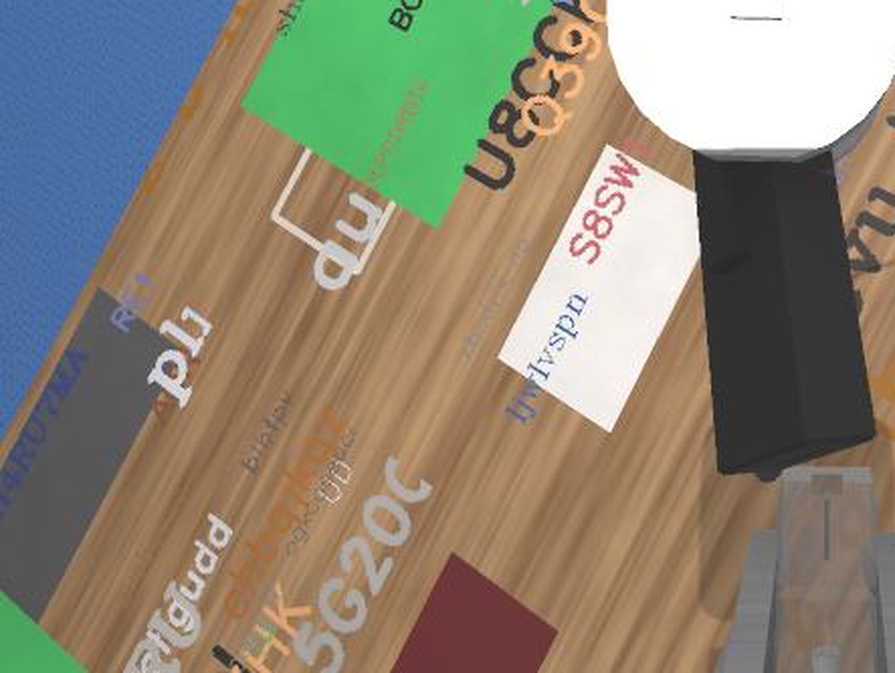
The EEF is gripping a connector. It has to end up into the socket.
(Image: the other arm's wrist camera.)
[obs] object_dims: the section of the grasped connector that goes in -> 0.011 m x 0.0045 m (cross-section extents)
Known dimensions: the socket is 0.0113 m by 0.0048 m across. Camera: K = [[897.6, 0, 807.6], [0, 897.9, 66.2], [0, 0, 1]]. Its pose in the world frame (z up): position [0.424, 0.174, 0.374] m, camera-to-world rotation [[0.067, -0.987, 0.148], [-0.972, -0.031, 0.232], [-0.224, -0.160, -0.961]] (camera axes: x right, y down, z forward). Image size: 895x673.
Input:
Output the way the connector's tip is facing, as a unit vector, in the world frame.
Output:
[-0.92, -0.27, 0.29]

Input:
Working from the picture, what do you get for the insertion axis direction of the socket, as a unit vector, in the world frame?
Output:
[-1.00, -0.06, 0.02]

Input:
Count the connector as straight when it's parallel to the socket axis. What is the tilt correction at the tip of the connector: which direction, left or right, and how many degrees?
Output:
Left, 9°

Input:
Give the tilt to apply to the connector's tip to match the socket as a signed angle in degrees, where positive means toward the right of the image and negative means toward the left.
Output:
-9°

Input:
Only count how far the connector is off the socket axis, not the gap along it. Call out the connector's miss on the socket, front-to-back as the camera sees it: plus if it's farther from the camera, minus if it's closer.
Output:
-94.9 mm

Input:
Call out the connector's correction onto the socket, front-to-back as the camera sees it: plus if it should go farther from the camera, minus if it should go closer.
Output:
+94.9 mm

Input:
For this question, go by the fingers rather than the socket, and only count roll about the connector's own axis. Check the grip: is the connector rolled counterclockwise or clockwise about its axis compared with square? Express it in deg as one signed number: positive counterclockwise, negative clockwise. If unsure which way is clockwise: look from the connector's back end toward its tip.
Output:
33

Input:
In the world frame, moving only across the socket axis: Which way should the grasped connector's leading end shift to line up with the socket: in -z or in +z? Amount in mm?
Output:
-z, 93.4 mm

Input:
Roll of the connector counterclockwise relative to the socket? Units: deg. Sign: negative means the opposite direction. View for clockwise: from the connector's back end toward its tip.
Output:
32

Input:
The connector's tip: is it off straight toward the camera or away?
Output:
Toward, by 19°.
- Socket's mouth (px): (827, 483)
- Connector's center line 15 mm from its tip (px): (764, 212)
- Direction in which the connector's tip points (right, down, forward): [0.13, 0.87, -0.48]
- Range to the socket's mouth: 15.5 cm
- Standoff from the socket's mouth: 26.0 mm
